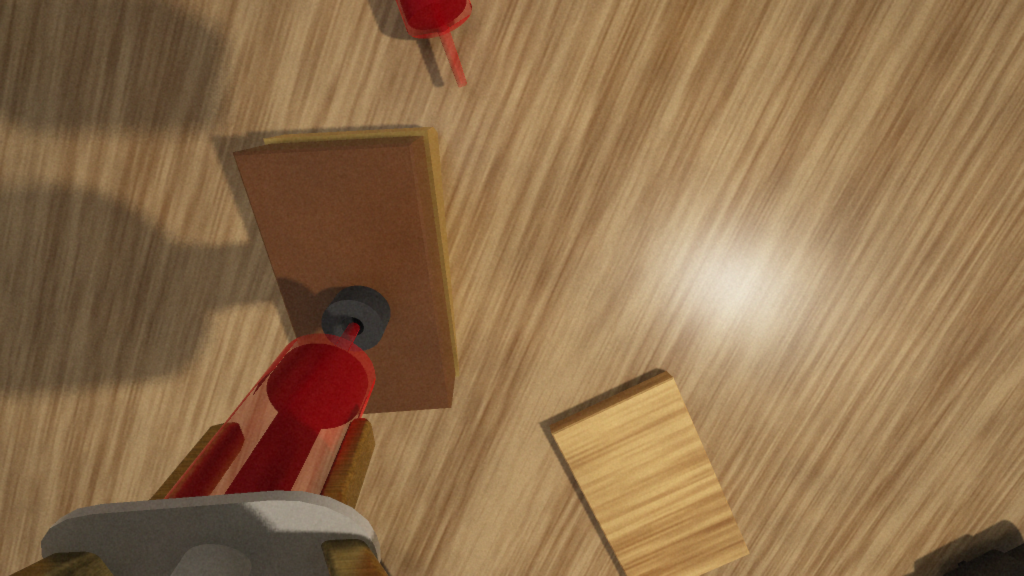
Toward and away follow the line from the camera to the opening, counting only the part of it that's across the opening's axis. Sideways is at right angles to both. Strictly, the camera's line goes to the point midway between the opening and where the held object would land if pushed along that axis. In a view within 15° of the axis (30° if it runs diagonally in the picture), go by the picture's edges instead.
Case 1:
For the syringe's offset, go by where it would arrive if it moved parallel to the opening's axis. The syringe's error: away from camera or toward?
Toward the camera.
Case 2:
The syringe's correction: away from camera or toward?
Away from the camera.
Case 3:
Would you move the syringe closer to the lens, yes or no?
No
